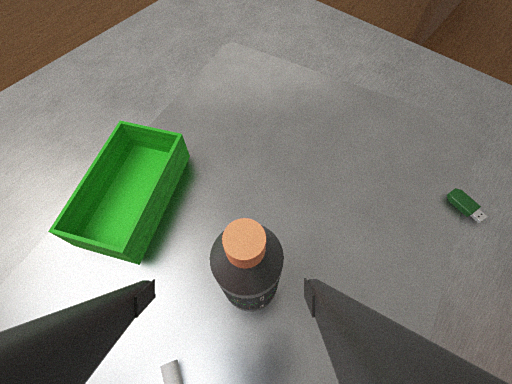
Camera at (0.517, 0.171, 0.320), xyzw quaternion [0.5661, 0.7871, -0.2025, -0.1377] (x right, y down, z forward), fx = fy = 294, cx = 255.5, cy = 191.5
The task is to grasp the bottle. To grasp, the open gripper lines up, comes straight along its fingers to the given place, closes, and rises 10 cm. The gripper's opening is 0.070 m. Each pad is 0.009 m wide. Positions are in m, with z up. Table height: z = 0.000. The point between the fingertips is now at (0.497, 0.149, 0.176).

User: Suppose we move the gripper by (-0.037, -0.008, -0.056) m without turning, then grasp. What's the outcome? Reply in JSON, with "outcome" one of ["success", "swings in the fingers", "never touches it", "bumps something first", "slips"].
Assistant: {"outcome": "success"}

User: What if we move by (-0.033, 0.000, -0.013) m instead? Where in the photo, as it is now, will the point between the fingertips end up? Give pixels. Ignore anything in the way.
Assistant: (253, 233)

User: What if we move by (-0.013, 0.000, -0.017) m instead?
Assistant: (240, 271)
